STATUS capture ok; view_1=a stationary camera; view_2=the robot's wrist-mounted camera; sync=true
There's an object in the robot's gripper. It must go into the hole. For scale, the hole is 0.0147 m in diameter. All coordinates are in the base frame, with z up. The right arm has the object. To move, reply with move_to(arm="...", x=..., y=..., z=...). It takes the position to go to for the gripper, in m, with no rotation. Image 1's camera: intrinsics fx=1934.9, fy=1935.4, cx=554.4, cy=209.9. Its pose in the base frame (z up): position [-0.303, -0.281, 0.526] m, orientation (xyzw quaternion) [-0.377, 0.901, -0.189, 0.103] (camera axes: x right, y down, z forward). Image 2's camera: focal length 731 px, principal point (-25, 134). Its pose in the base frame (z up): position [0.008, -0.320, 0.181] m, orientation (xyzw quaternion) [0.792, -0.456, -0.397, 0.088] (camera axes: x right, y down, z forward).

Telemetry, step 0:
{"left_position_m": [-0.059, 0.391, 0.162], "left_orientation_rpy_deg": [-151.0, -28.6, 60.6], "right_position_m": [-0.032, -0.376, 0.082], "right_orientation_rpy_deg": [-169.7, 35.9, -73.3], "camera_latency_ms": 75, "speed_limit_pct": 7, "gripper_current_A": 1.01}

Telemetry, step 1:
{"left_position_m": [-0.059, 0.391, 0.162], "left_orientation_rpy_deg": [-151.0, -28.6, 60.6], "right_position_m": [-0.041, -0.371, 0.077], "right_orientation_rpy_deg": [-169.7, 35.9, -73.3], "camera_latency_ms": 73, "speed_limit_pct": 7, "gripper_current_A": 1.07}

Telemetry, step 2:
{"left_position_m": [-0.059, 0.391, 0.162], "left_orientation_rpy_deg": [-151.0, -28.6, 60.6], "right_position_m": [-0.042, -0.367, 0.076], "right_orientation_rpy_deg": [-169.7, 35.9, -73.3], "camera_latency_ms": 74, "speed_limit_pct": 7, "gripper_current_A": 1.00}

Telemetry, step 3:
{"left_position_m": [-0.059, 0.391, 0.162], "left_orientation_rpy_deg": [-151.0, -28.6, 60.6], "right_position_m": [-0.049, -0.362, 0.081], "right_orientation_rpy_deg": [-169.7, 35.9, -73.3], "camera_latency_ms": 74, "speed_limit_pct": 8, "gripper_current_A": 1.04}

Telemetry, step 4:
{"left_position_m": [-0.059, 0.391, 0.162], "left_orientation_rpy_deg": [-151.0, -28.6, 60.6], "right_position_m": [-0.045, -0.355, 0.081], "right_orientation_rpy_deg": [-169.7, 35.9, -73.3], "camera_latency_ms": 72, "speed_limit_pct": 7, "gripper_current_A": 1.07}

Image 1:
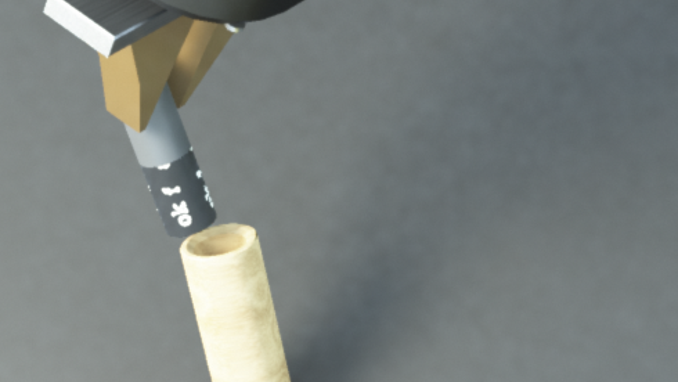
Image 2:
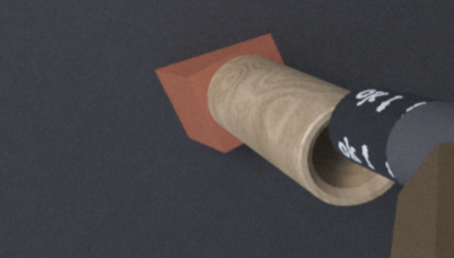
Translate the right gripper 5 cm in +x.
move_to(arm="right", x=0.005, y=-0.355, z=0.081)
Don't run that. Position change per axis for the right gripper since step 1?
[-0.004, 0.016, 0.004]
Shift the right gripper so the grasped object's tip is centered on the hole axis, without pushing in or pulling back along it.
move_to(arm="right", x=-0.050, y=-0.359, z=0.083)
